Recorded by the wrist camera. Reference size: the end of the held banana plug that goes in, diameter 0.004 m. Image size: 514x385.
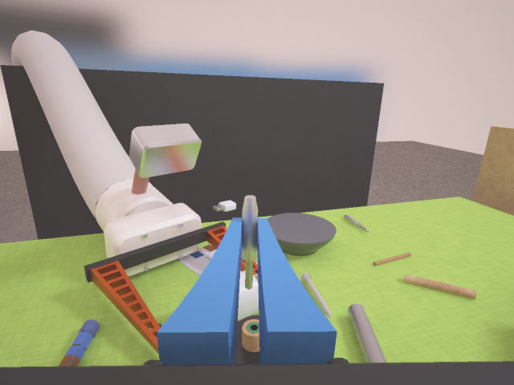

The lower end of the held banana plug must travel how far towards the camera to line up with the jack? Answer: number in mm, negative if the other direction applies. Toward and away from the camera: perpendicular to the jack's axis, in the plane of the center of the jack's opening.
2.1
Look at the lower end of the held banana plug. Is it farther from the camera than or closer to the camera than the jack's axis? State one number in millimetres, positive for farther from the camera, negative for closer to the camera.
2.1
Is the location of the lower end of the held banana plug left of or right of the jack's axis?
left
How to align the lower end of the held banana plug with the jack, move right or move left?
right
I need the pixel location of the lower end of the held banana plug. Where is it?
(248, 287)
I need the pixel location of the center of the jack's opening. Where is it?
(254, 327)
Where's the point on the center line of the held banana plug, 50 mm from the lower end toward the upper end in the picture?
(250, 197)
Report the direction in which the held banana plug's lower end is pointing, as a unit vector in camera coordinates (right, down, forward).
[-0.03, 0.95, 0.31]
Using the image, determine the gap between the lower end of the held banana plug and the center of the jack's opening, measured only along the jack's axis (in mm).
23.7 mm
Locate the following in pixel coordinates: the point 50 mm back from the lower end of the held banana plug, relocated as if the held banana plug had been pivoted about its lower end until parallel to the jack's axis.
(250, 197)
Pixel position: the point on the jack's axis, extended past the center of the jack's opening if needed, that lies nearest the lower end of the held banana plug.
(255, 290)
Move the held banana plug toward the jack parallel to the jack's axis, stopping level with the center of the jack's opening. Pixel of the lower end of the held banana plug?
(248, 324)
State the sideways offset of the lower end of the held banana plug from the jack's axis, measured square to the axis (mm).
3.9 mm
